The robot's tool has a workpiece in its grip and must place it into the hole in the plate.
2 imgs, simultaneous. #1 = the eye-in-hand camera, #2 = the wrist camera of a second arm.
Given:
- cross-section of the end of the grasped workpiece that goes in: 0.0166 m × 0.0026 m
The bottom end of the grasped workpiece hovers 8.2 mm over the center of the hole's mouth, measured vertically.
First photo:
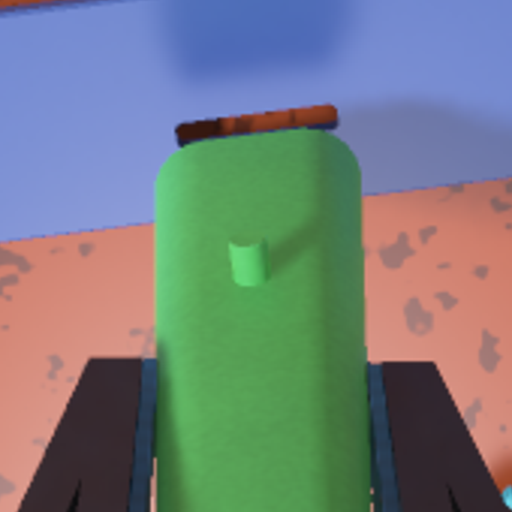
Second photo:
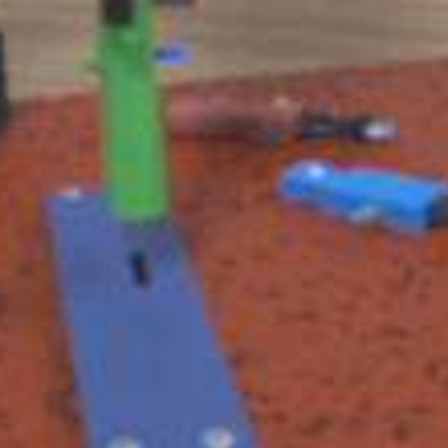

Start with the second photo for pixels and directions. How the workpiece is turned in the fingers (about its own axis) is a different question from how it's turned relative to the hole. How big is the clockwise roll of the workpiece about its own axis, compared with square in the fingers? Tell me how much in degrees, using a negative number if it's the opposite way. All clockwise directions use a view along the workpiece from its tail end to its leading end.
-9
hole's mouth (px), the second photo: (139,269)
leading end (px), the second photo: (136,229)
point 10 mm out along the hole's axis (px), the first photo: (257,167)
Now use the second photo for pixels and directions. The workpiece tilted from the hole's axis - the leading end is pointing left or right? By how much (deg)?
0°
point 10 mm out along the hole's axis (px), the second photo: (136,221)
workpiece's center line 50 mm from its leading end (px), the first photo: (262,435)
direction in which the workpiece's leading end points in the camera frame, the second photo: [0.04, 0.92, 0.39]
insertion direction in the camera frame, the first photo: [-0.01, -0.23, 0.97]
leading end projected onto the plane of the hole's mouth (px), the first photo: (257,126)
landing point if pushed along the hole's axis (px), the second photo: (139,269)
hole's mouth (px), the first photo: (256,126)
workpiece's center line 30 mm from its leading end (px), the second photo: (126,78)
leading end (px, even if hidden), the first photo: (257,159)
